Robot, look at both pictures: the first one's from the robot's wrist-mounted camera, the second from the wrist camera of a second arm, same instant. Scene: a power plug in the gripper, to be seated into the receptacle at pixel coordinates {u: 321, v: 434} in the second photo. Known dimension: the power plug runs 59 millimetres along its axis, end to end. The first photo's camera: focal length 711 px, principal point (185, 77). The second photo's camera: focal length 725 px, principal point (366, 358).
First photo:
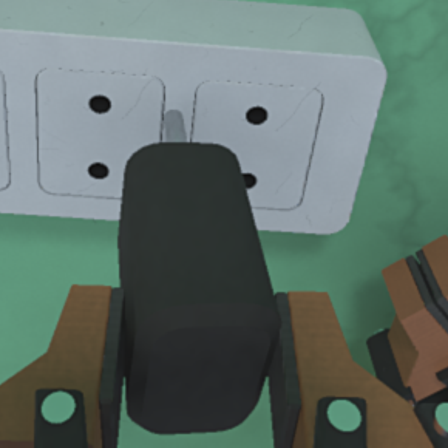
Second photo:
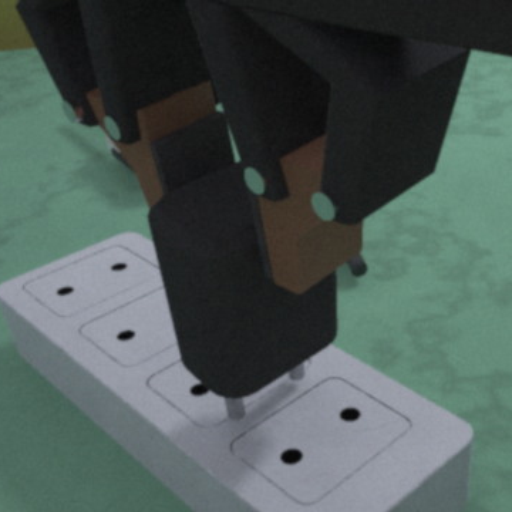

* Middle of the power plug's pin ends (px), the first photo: (168, 148)
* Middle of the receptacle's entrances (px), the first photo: (251, 149)
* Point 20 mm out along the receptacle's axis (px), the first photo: (258, 207)
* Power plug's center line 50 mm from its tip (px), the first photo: (196, 337)
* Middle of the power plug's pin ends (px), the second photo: (267, 394)
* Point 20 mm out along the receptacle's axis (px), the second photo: (315, 368)
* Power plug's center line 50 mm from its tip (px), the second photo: (247, 229)
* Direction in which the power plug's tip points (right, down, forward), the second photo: [-0.02, 0.70, 0.72]
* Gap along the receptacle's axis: 1.5 mm
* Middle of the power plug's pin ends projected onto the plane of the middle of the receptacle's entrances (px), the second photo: (268, 399)
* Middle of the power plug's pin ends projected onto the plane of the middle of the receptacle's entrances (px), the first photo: (168, 144)
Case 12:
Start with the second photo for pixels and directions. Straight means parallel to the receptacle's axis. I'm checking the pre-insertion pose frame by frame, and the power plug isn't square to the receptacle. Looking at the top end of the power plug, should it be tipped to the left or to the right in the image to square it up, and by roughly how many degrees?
To the left, about 2°
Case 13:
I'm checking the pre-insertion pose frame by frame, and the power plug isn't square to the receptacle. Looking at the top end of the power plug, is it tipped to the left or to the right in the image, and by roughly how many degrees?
To the right, about 2°
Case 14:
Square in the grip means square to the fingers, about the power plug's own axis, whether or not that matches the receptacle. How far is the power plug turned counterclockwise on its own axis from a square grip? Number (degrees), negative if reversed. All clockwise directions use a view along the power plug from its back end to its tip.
-5
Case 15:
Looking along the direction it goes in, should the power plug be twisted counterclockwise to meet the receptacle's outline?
Yes.
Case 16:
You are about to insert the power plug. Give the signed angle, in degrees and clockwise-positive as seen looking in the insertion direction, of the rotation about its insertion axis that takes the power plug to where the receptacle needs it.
-2°
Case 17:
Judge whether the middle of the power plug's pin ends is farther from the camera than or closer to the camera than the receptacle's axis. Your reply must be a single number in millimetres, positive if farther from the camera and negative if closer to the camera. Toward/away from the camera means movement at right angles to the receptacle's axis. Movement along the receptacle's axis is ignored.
15.4
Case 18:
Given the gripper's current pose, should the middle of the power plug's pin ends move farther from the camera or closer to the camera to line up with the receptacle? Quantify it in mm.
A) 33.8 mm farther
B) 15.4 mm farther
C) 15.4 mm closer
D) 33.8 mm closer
C
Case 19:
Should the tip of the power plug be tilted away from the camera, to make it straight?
No
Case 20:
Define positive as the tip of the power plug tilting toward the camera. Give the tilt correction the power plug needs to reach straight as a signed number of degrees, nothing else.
8
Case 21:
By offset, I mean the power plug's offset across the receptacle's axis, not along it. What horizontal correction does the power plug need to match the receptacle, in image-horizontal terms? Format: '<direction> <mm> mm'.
right 11.8 mm
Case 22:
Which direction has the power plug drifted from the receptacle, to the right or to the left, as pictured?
It has drifted to the left.
